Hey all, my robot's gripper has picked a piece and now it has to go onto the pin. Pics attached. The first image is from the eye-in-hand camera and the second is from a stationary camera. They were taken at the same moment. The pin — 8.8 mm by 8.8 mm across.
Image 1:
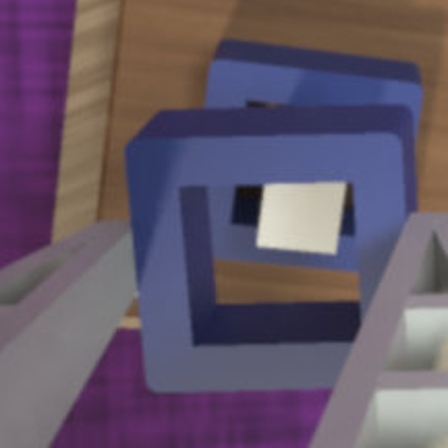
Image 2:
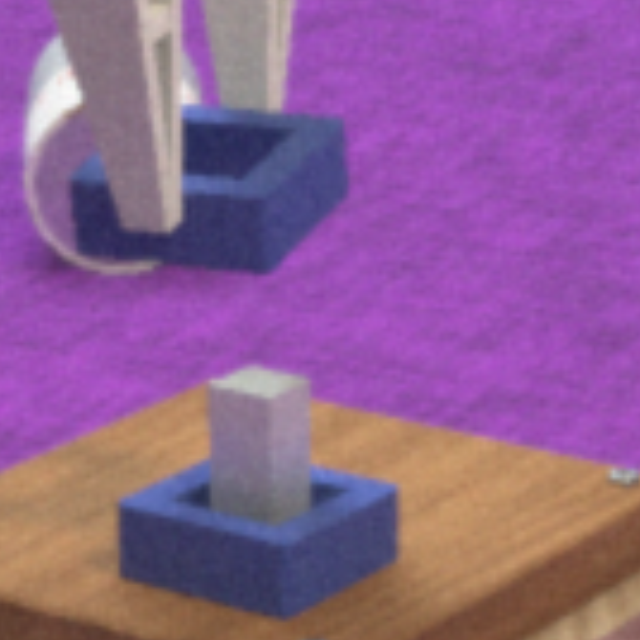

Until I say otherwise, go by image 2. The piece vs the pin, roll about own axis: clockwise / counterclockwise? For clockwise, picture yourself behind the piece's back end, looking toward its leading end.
Counterclockwise
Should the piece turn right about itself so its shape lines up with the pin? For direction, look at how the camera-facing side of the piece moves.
No
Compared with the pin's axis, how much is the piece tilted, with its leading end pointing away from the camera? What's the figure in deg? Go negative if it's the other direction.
7
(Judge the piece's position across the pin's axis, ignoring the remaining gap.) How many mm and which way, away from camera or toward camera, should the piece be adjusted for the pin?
2.4 mm toward the camera.
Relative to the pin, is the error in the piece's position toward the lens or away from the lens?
Away from the lens
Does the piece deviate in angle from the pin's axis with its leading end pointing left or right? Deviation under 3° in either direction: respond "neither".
Right
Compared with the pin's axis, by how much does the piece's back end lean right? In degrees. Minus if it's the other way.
-5
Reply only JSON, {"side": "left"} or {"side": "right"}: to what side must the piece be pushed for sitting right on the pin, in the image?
{"side": "right"}
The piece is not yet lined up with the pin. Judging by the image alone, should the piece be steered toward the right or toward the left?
Toward the right
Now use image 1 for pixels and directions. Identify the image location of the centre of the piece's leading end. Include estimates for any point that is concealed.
(291, 227)
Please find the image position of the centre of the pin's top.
(301, 213)
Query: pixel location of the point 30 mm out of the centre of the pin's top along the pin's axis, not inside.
(291, 332)
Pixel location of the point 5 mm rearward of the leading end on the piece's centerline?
(281, 246)
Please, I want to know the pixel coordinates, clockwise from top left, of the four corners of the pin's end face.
(266, 172), (346, 181), (335, 253), (256, 246)
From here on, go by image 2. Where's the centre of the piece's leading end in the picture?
(214, 224)
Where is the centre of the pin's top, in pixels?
(259, 381)
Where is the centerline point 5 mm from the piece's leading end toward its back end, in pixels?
(210, 185)
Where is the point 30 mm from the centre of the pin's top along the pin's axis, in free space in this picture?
(261, 139)
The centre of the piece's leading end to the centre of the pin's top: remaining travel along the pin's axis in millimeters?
18.9 mm
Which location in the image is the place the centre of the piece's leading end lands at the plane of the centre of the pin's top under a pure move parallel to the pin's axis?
(214, 375)
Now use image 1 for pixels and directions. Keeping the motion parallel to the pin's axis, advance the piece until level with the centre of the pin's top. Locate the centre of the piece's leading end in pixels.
(298, 163)
